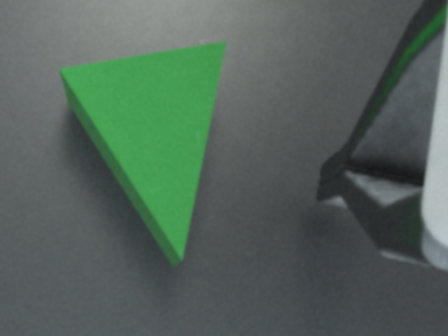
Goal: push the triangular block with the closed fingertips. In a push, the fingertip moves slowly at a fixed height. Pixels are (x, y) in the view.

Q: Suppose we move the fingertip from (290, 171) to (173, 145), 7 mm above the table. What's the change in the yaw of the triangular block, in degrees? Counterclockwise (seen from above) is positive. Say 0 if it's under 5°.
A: 0
